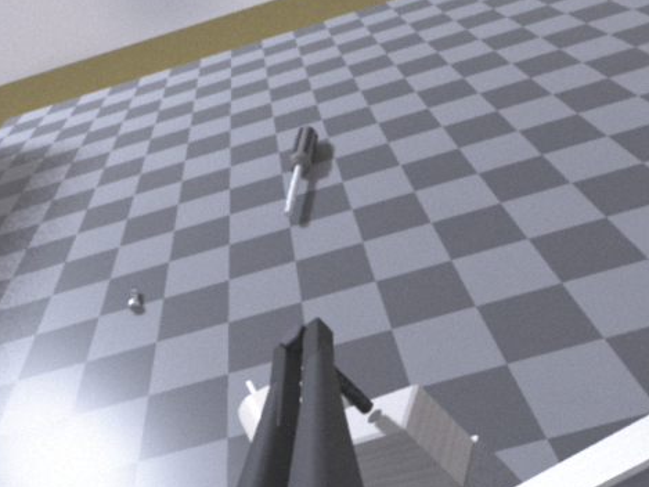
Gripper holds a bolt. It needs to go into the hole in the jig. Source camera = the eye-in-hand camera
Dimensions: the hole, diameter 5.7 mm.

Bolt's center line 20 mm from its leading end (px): (324, 367)
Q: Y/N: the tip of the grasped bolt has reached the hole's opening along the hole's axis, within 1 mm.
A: No
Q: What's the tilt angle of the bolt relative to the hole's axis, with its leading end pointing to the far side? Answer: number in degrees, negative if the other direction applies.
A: 4
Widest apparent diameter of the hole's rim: 18 px
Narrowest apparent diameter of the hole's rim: 9 px
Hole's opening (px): (374, 416)
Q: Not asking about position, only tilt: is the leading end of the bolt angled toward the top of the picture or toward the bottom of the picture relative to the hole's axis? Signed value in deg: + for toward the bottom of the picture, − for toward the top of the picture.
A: 0
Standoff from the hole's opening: 0.0046 m
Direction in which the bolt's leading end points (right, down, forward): [0.65, 0.66, 0.38]
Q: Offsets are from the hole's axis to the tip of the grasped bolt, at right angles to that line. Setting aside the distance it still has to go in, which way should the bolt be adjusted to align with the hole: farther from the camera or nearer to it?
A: Farther
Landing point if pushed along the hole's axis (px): (377, 418)
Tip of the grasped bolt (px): (367, 408)
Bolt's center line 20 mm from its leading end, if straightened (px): (323, 365)
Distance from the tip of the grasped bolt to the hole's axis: 0.0021 m
